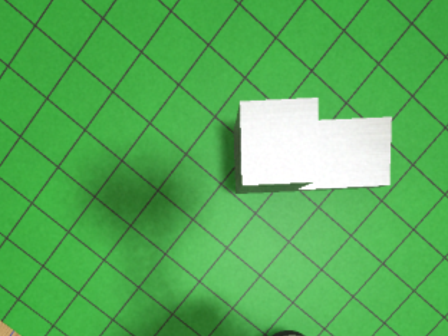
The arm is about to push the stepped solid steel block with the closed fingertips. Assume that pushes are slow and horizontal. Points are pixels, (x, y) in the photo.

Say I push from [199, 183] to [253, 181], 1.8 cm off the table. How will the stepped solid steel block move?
It slides, and turns counterclockwise by about 25° (seen from above).

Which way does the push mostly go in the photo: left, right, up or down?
right
